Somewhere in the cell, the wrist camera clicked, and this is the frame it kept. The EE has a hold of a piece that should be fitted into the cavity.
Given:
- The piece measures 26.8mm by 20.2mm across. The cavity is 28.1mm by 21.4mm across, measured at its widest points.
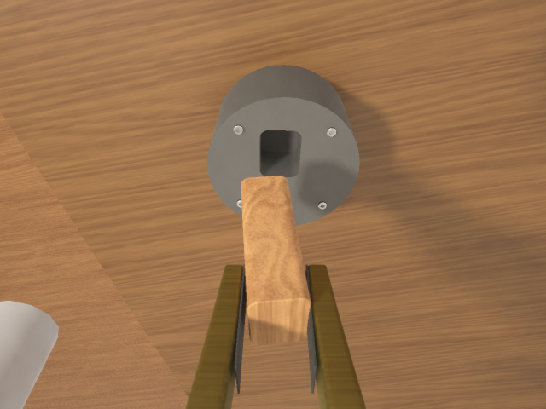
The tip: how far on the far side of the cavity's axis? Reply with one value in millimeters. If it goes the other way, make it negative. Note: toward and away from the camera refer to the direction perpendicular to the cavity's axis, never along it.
0
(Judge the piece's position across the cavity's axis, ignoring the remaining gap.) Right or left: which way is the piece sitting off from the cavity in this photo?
left
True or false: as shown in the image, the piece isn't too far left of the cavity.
False
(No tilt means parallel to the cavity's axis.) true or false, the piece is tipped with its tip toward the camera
true
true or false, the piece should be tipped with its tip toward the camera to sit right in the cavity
false
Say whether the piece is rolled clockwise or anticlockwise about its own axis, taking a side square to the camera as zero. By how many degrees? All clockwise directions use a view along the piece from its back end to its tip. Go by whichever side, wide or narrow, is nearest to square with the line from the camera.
4 deg clockwise
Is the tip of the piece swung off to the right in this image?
No.
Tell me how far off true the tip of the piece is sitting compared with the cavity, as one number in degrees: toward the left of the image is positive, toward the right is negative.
6°
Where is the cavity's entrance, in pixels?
(280, 154)
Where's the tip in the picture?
(264, 199)
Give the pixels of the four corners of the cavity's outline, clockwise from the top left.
(259, 129), (302, 130), (298, 177), (259, 176)
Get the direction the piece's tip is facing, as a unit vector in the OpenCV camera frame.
[-0.10, -0.67, 0.73]
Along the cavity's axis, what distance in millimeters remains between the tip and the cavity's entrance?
39 mm
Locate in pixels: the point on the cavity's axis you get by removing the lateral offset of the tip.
(280, 199)
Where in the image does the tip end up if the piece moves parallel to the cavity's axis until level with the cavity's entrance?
(266, 154)
